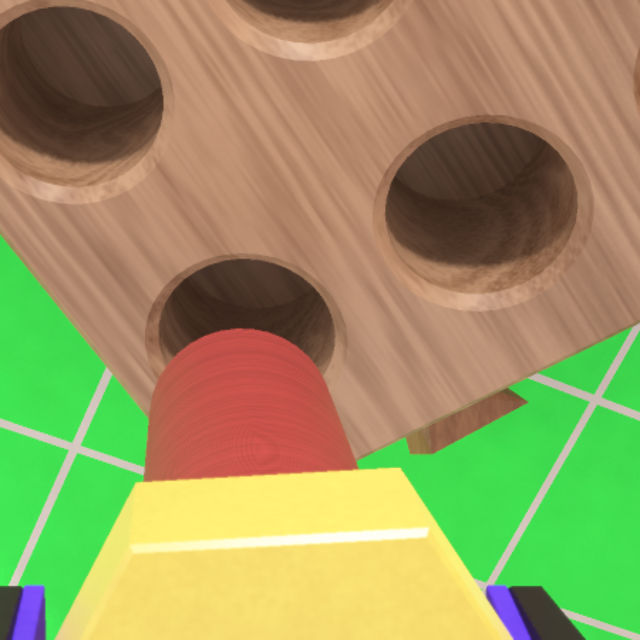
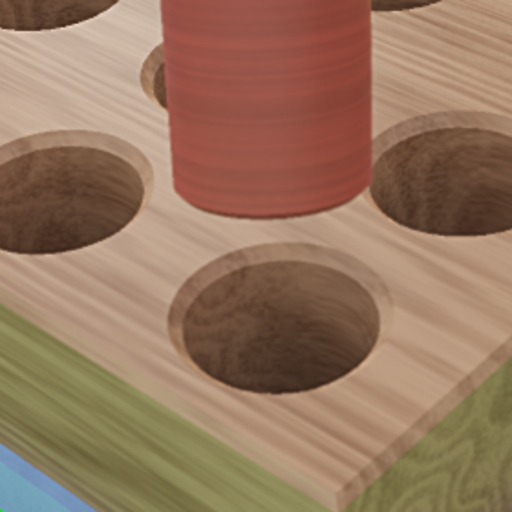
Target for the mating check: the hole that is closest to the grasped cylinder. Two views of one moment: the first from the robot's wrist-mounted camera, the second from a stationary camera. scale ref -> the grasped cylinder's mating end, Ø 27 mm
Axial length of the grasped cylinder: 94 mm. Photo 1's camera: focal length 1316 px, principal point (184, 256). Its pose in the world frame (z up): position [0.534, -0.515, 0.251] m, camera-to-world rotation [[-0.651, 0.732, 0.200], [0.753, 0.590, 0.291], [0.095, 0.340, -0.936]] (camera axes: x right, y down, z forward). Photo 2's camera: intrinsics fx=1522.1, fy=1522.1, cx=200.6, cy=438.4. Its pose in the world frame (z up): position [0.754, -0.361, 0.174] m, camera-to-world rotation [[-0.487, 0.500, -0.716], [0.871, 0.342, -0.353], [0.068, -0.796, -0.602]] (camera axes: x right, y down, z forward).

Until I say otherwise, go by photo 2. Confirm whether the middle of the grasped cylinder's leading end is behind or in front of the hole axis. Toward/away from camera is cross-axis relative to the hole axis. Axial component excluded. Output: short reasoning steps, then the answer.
Photo 2: tip at (272, 187), hole at (280, 314)
Photo 1: tip at (240, 415), hole at (245, 343)
Let g be the gap along the axis, d the offset away from photo 2's camera, and s the offset to the right in photo 2
s ≈ 0.1 mm
In photo 2 it looks 17.2 mm out along the axis: 0.75 g + 0.67 d = 17.2
In photo 1 it looks 10.6 mm out along the axis: 0.52 g - 0.85 d + 0.12 s = 10.6
Solving: g = 22.0 mm, d = 1.0 mm
Final answer: behind
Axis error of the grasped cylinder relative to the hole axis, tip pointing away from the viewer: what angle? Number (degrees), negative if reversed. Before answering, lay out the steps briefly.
Tip at (272, 187)
20 mm back along its center line: (266, 40)
If it were straight, that would be at (264, 60)
The difference has a component of 25.9 px away from the viewer
At about 4.29 px/mm, that's 25.9 / 4.29 = 6.0 mm
Its back end leans asin(6.0 / 20) = 17° that way, so its tip points toward the viewer
Final answer: -17
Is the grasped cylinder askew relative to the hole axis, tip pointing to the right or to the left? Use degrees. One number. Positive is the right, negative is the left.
-2
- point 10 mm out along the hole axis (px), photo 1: (242, 376)
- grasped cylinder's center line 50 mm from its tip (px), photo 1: (259, 550)
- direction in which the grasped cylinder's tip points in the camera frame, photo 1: [0.00, -0.18, 0.98]
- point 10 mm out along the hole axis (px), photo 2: (276, 261)
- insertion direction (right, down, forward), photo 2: [0.09, 0.69, 0.72]
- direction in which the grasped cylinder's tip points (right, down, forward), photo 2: [0.06, 0.88, 0.48]
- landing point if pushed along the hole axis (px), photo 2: (280, 309)
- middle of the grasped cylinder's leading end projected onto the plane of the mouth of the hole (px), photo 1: (247, 338)
